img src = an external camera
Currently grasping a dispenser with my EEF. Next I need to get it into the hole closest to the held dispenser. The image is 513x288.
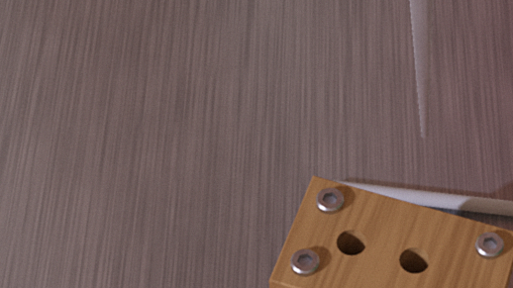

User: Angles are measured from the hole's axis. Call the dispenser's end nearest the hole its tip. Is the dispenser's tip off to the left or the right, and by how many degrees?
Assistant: The right, 6°
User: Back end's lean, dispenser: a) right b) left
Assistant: b
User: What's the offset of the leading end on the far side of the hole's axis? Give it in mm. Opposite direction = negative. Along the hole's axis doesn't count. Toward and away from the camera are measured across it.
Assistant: +1
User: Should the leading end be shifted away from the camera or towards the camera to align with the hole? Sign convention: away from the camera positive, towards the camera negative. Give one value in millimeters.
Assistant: -1
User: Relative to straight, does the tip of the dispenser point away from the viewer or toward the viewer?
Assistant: toward
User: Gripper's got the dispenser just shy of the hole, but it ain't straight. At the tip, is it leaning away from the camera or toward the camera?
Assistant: Toward
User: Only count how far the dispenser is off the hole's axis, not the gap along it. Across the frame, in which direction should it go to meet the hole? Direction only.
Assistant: right
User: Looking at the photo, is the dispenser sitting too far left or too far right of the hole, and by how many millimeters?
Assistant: Too far left, 1 mm
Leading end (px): [424, 136]
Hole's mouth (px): [414, 260]
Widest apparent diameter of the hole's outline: 30 px
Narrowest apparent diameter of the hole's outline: 26 px
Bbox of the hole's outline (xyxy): [399, 247, 429, 273]
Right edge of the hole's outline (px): [429, 262]
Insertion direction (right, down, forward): [-0.05, 0.55, 0.83]
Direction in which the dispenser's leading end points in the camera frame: [0.03, 0.74, 0.67]
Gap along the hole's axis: 40 mm
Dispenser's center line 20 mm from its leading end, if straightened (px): [433, 60]
